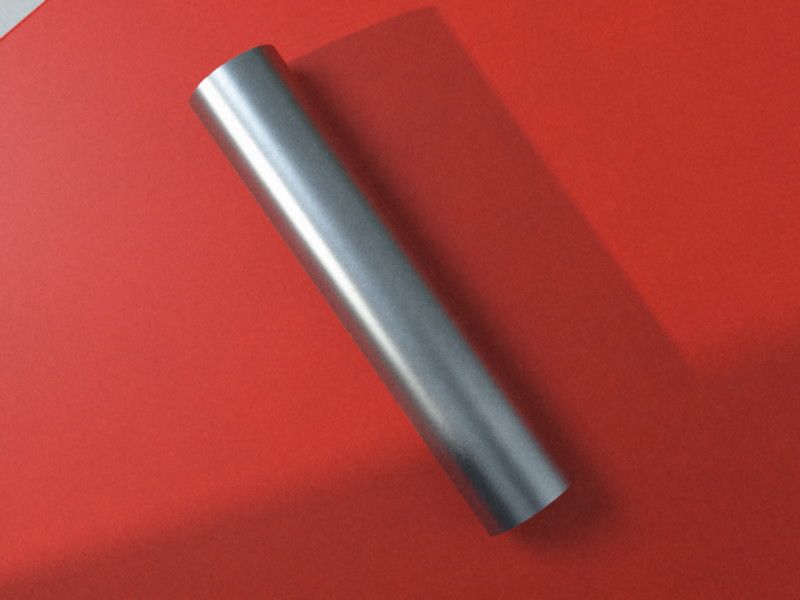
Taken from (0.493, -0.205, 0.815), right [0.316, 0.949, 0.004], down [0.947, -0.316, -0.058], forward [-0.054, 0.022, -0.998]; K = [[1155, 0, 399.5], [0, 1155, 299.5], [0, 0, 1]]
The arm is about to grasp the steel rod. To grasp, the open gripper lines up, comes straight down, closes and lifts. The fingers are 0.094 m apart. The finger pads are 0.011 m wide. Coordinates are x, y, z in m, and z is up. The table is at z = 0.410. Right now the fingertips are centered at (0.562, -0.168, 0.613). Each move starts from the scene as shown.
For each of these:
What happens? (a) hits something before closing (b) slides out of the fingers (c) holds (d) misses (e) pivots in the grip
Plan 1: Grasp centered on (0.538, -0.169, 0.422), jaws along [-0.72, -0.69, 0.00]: a
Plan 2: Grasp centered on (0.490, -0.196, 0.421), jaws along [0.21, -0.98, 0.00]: e
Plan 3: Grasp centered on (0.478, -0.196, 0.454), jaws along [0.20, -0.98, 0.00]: d
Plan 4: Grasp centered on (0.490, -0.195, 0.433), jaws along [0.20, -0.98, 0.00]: b
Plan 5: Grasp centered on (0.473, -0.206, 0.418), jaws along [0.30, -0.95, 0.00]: c
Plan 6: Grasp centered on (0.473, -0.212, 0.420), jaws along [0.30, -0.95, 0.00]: c
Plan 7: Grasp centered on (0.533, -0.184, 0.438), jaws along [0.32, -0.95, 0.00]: b
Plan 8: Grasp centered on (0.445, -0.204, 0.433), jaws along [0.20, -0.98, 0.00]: b
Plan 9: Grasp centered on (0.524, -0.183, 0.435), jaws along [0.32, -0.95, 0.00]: b
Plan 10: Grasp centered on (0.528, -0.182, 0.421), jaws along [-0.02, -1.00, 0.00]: e
